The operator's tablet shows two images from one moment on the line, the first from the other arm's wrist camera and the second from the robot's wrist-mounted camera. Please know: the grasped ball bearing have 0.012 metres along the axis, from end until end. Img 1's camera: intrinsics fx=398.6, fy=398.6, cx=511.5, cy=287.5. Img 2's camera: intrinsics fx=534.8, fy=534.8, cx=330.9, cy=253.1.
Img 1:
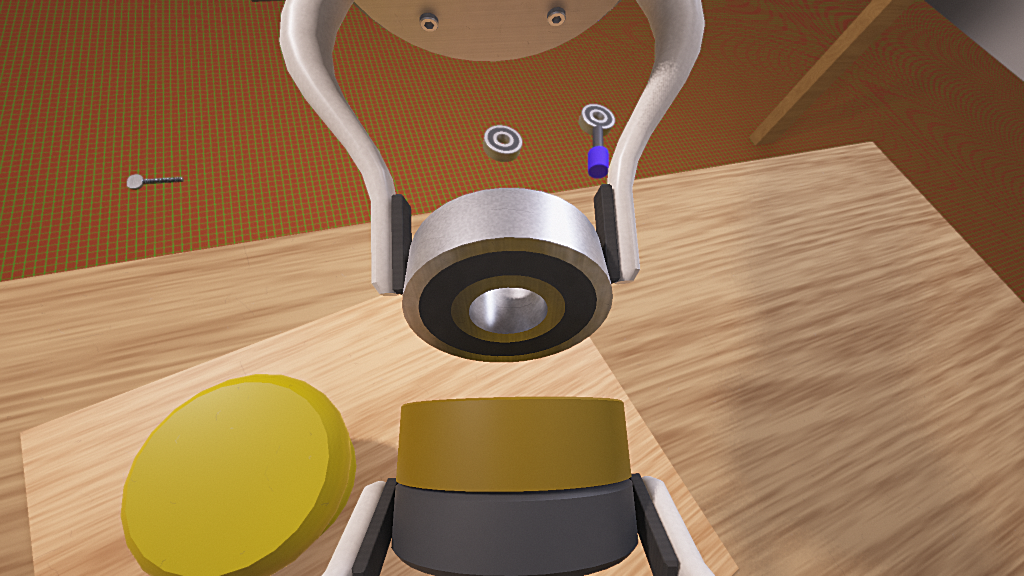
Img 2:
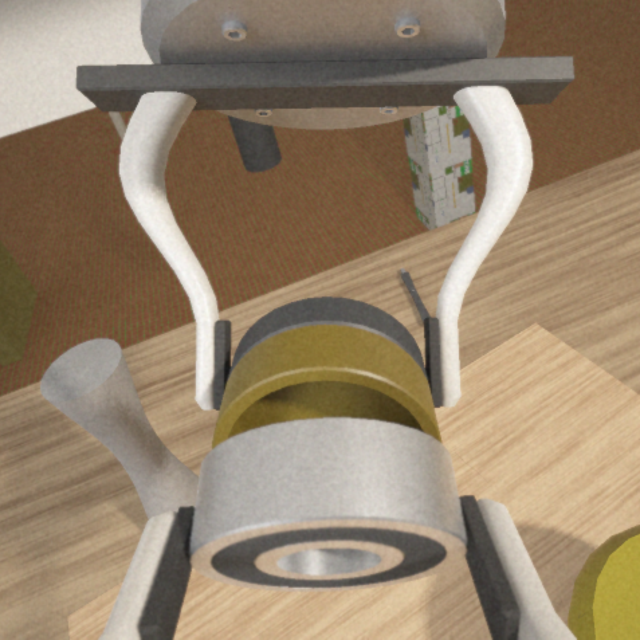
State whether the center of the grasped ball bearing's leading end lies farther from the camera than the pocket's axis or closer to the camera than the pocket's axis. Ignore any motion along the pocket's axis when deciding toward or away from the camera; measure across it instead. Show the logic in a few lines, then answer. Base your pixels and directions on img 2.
Img 2: leading end at (326, 474), pocket at (327, 459)
Img 1: leading end at (508, 312), pocket at (512, 404)
Let g be the gap along the axis, d the offset away from img 2's camera, and s the offset to the right in img 2
s ≈ 0.0 mm
In img 2 it looks 2.2 mm out along the axis: 0.75 g + 0.66 d = 2.2
In img 1 it looks 16.0 mm out along the axis: 1.0 g - 0.05 d = 16.0
Solving: g = 15.3 mm, d = -14.1 mm
So: Closer
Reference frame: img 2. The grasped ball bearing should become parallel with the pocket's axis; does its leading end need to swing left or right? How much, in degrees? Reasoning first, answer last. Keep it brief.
Leading end at (326, 474)
10 mm back along its center line: (329, 547)
If it were straight, that would be at (326, 535)
The difference has a component of 3.2 px right
At about 7.33 px/mm, that's 3.2 / 7.33 = 0.4 mm
Its rear end leans asin(0.4 / 10) = 2° that way, so its leading end points left
So: 2° right
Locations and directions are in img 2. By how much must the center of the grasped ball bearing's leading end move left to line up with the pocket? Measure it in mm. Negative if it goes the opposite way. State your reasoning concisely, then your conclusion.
Leading end at (326, 474), pocket at (327, 459)
Gap along the axis ≈ 15.3 mm
Pushed straight in, it lands at (327, 402)
Its miss has a component of 0.0 px right
Scale that way ≈ 5.48 px/mm
Offset = 0.0 / 5.48 = 0.0 mm
So: 0.0
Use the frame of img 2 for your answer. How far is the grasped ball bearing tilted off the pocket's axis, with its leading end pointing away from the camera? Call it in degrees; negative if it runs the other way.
-20
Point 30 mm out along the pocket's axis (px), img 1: (510, 266)
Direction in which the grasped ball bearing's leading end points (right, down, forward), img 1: [0.05, 0.78, -0.63]
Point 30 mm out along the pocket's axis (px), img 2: (324, 632)
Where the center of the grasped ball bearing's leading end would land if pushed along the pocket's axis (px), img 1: (509, 399)
